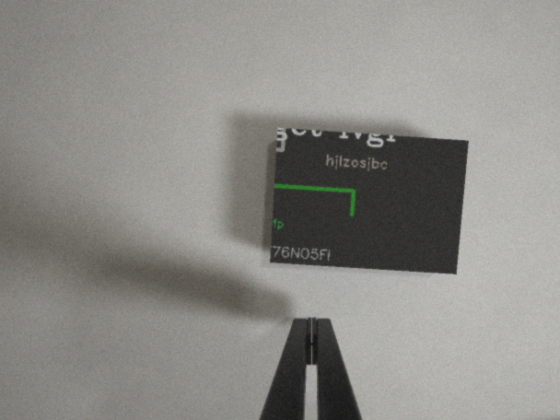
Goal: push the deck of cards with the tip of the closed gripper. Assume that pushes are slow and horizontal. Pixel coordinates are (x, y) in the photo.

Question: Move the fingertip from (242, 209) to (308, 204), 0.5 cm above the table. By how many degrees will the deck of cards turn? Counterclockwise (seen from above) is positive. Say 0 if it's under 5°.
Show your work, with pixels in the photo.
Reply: In the photo, it goes mostly right.
The center of mass is at (364, 201).
The push's line passes through the center of mass.
Pushing right, through the center of mass, slides it with almost no turn.
Answer: 0
